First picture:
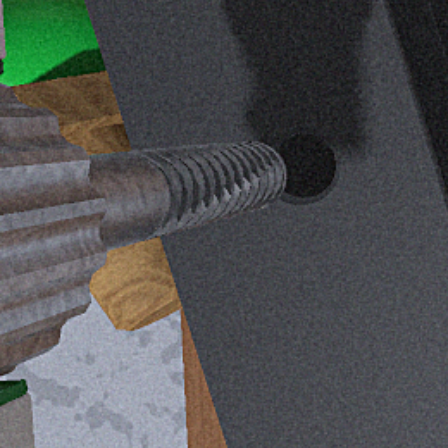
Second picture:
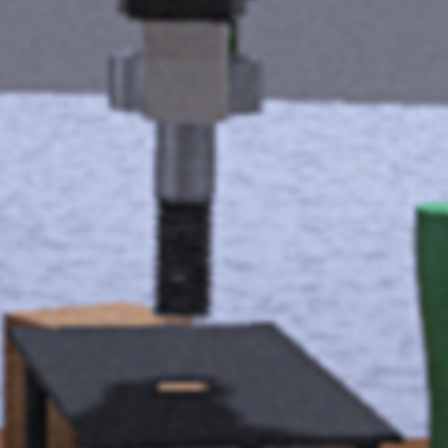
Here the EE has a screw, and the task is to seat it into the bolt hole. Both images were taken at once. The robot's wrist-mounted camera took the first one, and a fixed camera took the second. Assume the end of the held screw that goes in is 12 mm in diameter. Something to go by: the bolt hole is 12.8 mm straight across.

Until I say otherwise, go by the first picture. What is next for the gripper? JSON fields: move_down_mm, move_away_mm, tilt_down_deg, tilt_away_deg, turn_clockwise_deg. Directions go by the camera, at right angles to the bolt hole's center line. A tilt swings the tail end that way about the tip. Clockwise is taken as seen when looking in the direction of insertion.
{"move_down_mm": -0.1, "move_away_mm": 0.0, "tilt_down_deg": 0, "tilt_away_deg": 0, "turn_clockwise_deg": 0}
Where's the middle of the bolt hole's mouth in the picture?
(300, 166)
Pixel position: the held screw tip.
(254, 175)
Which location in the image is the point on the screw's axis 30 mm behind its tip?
(60, 209)
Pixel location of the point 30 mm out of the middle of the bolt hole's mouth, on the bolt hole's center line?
(163, 189)
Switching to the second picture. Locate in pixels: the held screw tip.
(182, 315)
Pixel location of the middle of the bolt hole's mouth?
(181, 381)
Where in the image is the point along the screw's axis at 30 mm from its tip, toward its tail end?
(185, 158)
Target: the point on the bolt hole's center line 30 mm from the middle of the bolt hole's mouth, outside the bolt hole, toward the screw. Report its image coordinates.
(183, 224)
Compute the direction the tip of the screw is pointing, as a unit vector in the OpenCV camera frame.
[-0.04, 0.99, 0.13]
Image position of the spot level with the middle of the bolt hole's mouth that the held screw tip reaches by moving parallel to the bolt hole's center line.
(181, 381)
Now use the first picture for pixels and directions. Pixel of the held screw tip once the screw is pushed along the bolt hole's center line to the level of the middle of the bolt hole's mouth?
(300, 166)
